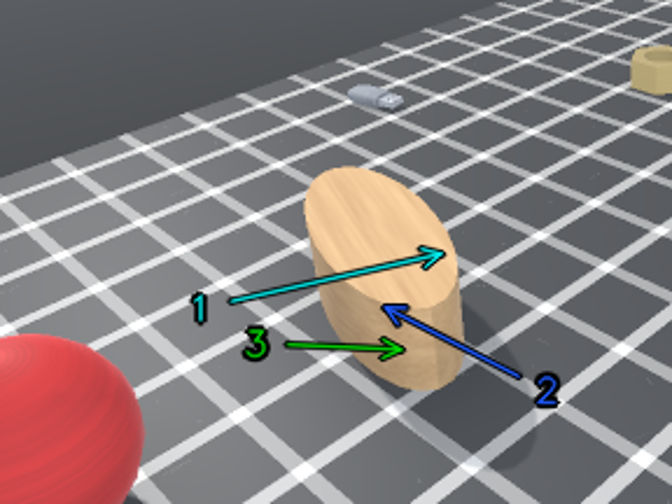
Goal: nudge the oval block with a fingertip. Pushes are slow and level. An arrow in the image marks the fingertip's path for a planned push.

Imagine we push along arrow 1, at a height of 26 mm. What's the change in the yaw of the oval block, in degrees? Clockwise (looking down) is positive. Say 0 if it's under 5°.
-46
